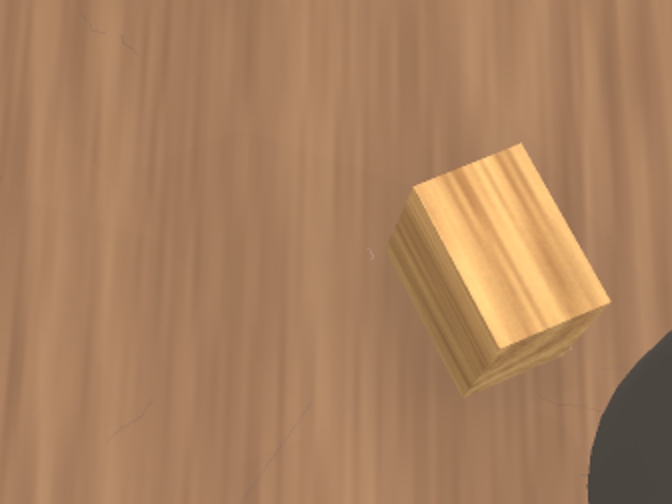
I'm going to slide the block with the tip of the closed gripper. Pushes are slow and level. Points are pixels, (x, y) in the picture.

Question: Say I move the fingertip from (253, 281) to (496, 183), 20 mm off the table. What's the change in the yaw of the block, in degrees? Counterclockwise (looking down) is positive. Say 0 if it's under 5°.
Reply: -74
